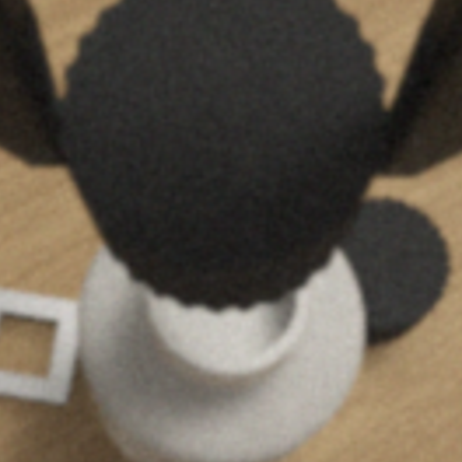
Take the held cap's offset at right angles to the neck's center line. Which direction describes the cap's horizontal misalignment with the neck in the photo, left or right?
Left

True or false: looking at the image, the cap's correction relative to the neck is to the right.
True

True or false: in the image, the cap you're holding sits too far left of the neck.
True

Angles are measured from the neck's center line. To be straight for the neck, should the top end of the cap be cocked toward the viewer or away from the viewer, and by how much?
Away from the viewer, 5°

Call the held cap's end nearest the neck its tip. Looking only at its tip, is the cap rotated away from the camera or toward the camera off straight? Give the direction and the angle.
Away from the camera, 5°

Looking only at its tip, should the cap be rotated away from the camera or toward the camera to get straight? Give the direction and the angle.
Toward the camera, 5°

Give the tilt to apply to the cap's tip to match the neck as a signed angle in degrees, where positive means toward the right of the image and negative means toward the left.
-4°

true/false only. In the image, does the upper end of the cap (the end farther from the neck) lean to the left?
true
